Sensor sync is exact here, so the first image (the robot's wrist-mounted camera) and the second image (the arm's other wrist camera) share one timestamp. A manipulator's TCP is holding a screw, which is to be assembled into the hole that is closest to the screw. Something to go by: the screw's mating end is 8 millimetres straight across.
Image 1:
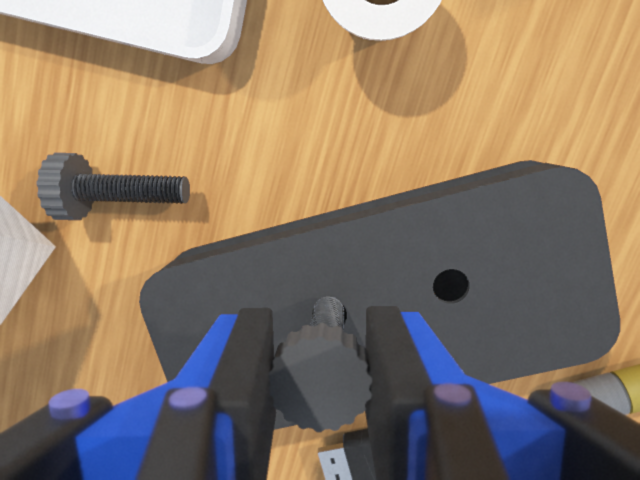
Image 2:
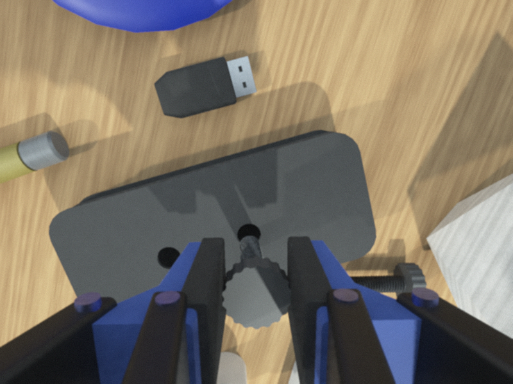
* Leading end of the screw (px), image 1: (328, 310)
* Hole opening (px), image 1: (329, 315)
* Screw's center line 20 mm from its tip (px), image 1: (324, 344)
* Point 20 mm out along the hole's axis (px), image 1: (325, 349)
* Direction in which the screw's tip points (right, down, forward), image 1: [0.06, -0.23, 0.97]
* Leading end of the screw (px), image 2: (249, 245)
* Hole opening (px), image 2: (249, 234)
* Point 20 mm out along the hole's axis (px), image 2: (252, 256)
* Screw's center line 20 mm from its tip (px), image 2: (253, 269)
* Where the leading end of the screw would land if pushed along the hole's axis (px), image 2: (249, 241)
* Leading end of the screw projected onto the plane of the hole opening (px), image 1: (329, 305)
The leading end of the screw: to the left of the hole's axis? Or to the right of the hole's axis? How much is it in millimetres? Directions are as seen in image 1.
0.4 mm left
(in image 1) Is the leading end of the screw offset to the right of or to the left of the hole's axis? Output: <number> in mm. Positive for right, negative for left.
-0.4
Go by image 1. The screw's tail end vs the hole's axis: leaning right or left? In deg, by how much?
0.0°
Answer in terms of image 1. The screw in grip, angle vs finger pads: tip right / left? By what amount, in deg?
3.9° right
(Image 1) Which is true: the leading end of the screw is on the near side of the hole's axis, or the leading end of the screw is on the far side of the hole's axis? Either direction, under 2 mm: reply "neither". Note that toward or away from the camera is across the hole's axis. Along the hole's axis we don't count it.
Near side
